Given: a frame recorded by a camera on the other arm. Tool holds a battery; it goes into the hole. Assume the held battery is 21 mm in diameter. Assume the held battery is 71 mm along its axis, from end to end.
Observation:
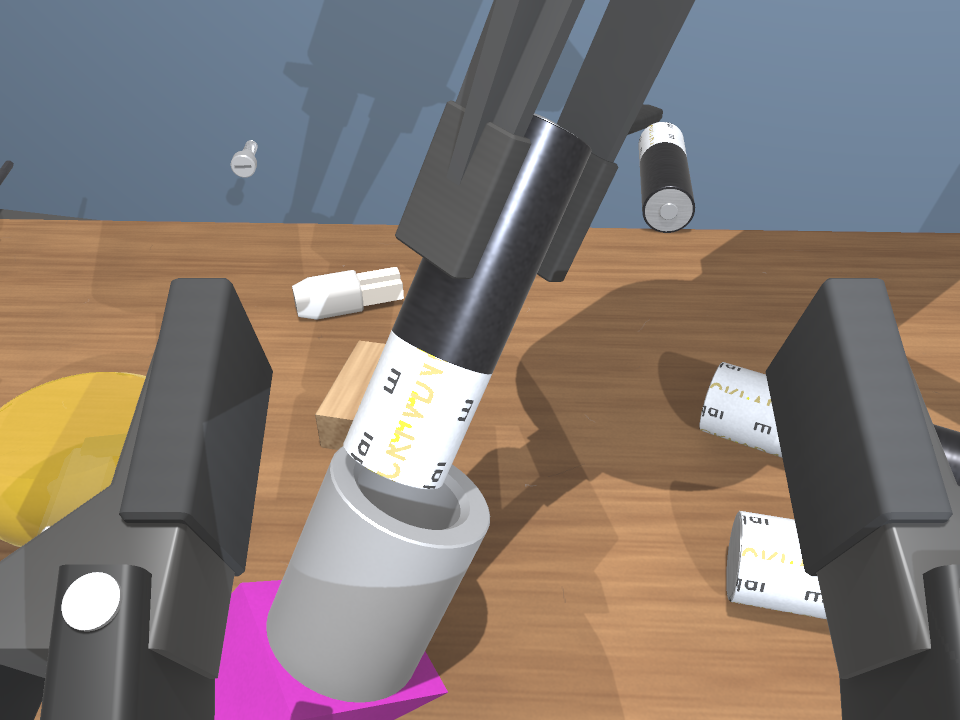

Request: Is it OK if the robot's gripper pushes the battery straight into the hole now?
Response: No. Swing the battery's tail end 14° towards the camera, pivoting on its leading end. Shift the battery 5.5 mm right and 1.2 mm away from the camera. Then guide it straight in.
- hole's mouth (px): [412, 488]
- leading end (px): [392, 464]
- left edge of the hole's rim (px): [362, 465]
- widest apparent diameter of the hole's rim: 110 px
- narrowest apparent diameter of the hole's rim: 58 px
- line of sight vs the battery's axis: 73°
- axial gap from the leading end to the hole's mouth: 3.7 mm
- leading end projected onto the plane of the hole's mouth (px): [386, 479]
